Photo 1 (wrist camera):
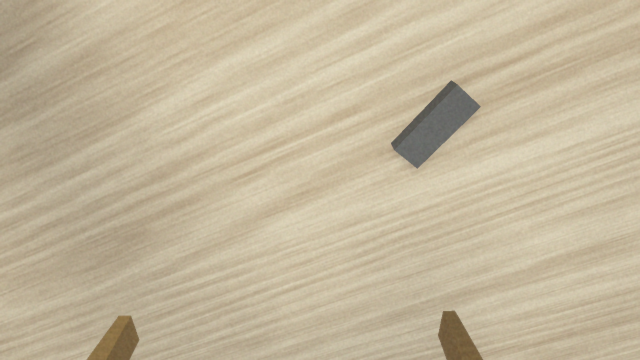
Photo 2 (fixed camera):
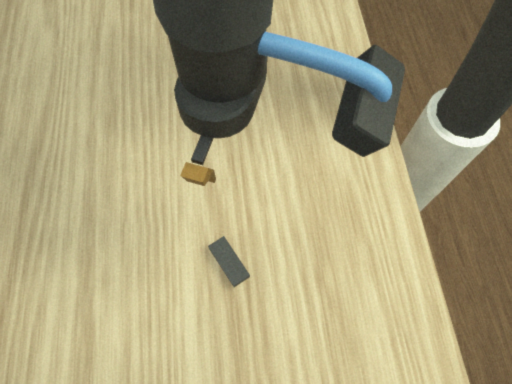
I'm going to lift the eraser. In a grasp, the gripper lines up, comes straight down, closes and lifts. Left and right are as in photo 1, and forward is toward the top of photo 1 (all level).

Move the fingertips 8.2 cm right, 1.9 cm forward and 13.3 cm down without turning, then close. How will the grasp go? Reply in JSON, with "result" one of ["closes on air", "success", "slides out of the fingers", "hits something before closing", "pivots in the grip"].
{"result": "success"}

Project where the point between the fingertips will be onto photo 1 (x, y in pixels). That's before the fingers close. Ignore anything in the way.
[433, 128]

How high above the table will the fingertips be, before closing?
0.8 cm
